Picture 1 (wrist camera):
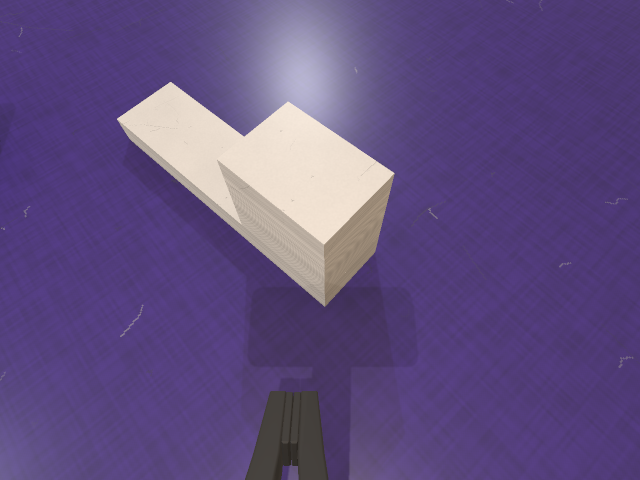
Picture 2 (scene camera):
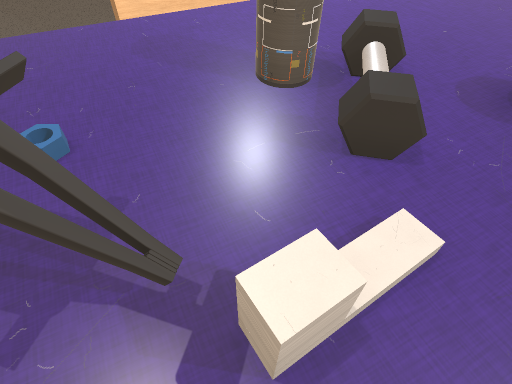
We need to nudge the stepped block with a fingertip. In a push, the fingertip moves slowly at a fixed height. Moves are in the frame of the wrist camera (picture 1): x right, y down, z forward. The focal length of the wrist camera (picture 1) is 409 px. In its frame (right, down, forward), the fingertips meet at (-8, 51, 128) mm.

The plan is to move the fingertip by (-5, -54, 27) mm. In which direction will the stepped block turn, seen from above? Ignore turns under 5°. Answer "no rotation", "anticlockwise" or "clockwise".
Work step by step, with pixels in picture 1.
The push goes from (294, 402) to (284, 232).
In picture 1, it goes mostly up.
The center of mass is at (270, 191). Projected to the push's height, it's at (269, 187).
The push's line passes right of the center of mass.
Pushing up, right of the center of mass, turns it counterclockwise.
Answer: anticlockwise

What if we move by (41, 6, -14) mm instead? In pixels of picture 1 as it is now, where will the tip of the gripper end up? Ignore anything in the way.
(439, 442)

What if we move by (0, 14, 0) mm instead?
(294, 448)
